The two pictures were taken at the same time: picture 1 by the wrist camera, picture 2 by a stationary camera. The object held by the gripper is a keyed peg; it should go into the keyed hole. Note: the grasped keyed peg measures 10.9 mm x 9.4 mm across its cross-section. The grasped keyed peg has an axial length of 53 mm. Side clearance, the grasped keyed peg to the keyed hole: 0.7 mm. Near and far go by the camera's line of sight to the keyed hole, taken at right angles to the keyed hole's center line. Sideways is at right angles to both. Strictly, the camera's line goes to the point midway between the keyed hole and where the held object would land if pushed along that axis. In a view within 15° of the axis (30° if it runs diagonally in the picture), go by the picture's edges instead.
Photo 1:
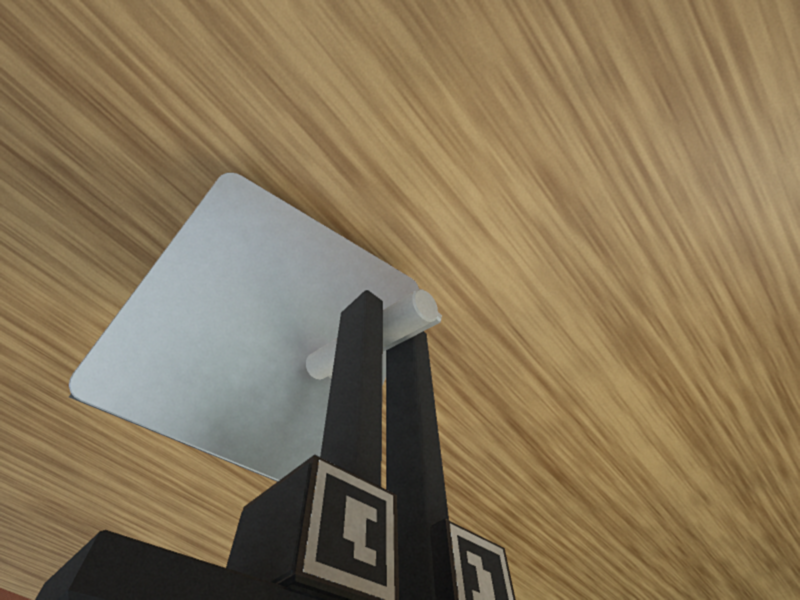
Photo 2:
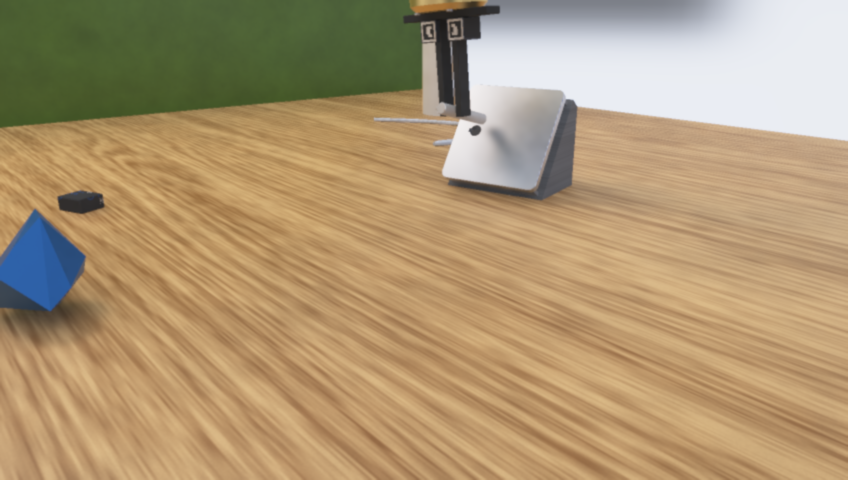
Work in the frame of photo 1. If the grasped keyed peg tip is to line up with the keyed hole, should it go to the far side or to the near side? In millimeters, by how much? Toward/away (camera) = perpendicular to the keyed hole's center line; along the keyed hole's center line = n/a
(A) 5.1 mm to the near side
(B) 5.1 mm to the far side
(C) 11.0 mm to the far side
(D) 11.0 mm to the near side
C

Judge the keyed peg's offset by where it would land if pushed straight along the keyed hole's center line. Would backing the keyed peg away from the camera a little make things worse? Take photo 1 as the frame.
No

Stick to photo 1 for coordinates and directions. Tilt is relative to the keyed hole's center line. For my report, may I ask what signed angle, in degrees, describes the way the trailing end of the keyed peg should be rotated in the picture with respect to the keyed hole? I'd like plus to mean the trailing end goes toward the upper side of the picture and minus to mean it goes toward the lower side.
-3°

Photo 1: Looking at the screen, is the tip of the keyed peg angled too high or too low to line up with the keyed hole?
Too low

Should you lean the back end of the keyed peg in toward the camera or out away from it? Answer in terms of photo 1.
toward

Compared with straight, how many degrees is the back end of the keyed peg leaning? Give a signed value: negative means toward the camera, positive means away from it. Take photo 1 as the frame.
+21°

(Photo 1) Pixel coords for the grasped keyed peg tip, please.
(317, 366)

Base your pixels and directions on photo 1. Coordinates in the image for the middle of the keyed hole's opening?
(339, 361)

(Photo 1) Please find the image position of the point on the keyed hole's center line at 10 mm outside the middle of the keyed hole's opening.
(348, 357)

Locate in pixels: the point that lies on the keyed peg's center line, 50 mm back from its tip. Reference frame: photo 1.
(419, 308)

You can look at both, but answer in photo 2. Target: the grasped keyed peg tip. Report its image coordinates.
(482, 119)

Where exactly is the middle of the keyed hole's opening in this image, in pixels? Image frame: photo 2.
(475, 130)

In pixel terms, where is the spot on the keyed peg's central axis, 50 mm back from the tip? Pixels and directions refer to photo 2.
(443, 108)

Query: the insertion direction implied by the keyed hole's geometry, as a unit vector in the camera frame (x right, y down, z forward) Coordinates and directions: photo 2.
[0.47, 0.31, 0.83]

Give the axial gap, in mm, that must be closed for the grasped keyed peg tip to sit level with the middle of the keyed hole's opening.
8.7 mm

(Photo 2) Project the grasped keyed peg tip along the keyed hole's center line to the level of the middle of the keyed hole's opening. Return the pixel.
(486, 123)

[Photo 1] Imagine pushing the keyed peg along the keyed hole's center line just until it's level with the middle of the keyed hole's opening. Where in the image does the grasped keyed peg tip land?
(310, 369)

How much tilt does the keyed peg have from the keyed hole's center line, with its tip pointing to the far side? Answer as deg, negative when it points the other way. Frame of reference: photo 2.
2
